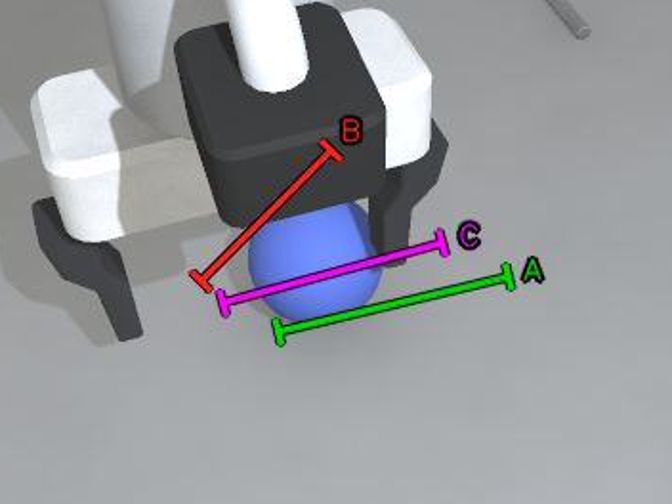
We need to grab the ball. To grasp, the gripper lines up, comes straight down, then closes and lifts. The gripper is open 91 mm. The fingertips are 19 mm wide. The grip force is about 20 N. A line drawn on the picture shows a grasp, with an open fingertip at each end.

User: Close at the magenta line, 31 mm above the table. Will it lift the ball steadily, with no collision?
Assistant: Yes
